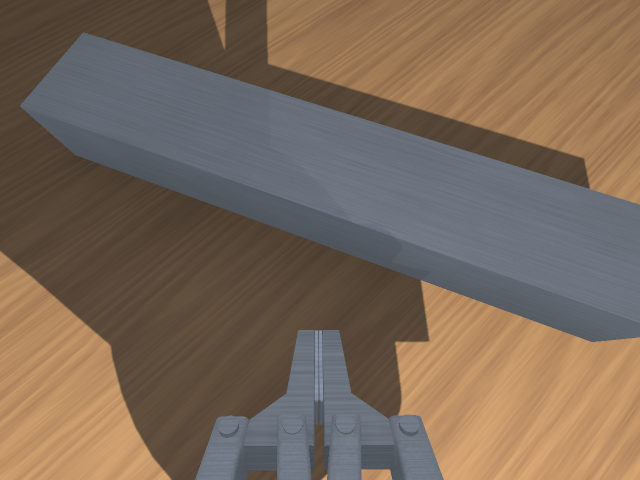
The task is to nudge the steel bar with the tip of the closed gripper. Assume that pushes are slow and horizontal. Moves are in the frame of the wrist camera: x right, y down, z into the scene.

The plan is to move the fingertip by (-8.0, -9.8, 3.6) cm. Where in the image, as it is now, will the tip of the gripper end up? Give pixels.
(136, 93)

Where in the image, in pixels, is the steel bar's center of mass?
(326, 180)

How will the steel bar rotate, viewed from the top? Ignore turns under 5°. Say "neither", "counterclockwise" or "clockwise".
clockwise

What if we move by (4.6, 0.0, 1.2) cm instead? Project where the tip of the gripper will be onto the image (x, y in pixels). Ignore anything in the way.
(443, 331)

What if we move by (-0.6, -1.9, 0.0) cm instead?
(299, 284)

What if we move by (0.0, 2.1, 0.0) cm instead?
(318, 404)
